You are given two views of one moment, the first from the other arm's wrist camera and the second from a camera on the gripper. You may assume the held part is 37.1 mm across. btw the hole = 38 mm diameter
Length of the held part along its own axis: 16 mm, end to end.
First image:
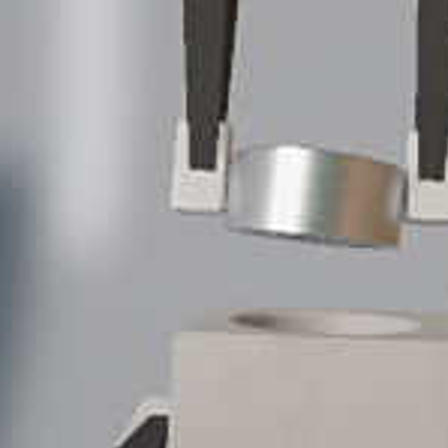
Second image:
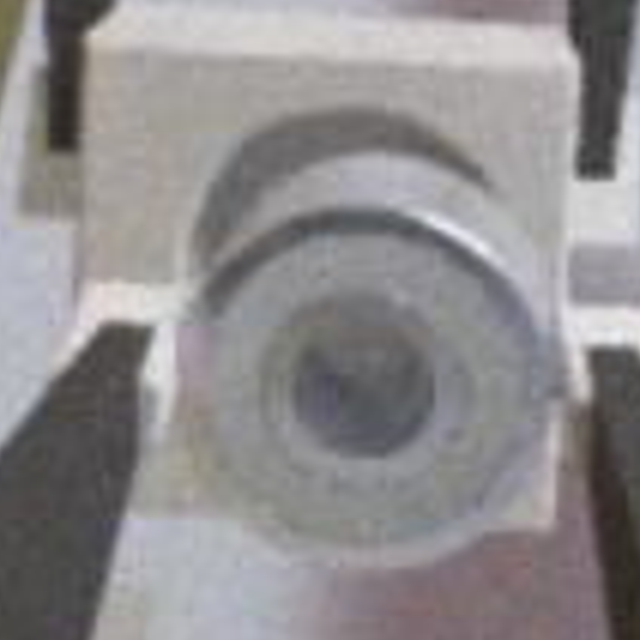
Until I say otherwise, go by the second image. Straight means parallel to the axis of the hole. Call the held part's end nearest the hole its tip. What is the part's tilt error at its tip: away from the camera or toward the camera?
The tip is off by 4° toward the camera.
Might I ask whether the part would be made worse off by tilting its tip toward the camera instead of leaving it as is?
Yes
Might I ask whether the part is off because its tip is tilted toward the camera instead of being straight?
Yes
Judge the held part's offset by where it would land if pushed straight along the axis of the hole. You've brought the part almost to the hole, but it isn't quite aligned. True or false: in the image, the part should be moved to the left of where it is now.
True
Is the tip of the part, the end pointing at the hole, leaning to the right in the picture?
Yes
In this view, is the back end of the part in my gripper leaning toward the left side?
Yes
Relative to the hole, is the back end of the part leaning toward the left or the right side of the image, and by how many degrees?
Toward the left side, 4 degrees
